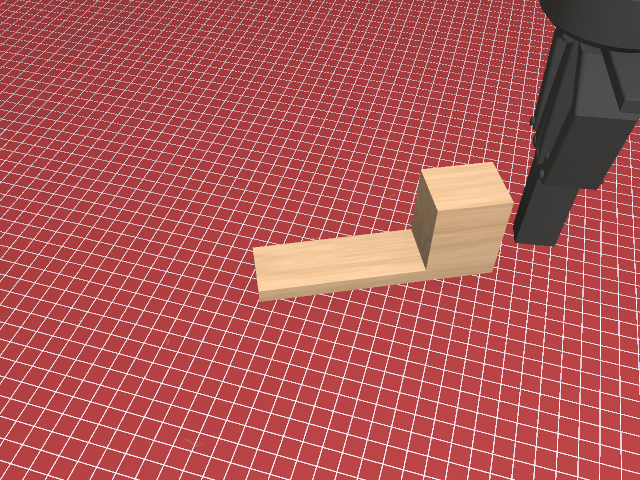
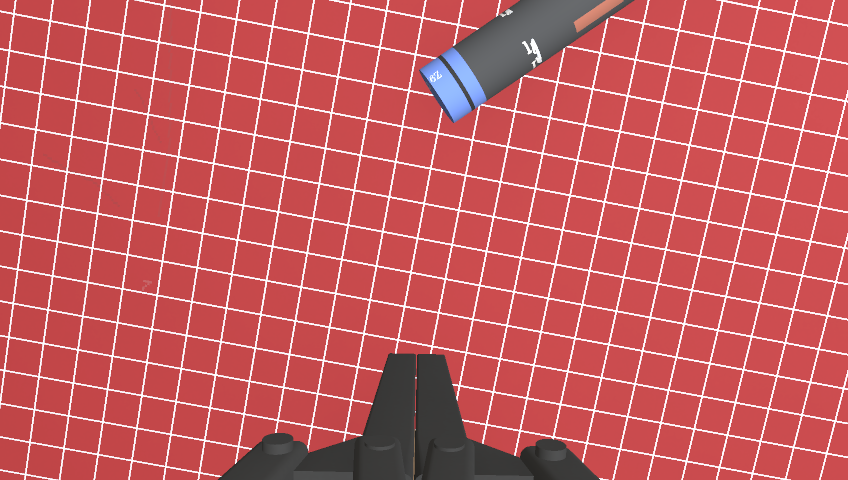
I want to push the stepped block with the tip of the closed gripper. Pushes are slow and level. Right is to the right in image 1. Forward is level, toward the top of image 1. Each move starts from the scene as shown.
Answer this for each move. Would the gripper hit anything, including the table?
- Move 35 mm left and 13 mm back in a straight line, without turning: Yes
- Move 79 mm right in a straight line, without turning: No
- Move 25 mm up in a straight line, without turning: No
